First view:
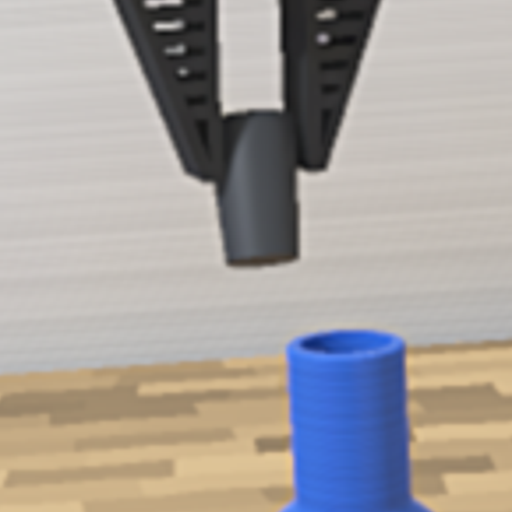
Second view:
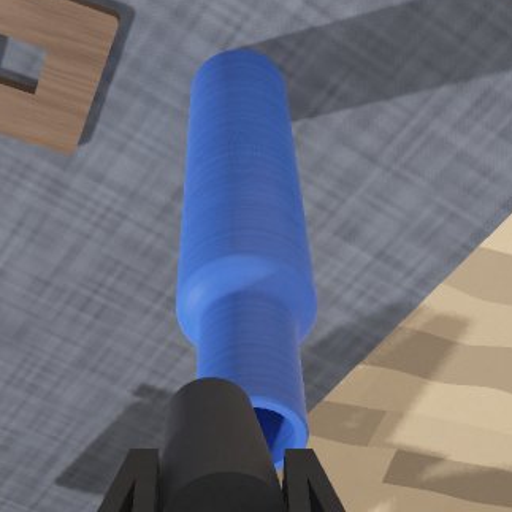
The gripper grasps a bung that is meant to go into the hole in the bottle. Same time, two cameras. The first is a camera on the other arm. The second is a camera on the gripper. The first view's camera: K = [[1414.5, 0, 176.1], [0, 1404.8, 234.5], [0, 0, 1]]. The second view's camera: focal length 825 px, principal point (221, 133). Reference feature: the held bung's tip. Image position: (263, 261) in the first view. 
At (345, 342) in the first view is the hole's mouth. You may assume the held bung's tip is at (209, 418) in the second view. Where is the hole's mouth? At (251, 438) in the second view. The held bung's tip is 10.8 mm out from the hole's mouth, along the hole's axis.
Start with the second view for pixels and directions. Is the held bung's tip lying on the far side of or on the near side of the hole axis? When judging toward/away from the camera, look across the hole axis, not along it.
near side
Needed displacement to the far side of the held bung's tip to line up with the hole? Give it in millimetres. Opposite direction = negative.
+17
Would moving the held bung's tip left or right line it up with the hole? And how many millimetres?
6 mm right
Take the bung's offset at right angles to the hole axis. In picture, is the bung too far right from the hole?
No
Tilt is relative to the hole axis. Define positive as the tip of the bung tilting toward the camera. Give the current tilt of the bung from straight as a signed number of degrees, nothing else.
-18.9
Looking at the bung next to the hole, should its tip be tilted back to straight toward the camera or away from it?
Its tip should be tilted back toward the camera.
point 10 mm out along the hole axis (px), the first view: (342, 278)
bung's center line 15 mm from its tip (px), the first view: (254, 171)
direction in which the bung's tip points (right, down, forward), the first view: [0.08, 0.98, -0.18]
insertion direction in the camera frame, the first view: [0.07, 0.99, 0.16]
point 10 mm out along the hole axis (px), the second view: (254, 494)
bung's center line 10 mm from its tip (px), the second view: (215, 460)
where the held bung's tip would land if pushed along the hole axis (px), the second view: (210, 360)
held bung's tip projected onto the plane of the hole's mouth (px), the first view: (266, 326)
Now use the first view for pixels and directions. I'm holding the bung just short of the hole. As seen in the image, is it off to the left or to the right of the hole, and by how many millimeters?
To the left, 12 mm
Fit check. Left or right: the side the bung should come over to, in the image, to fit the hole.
Right
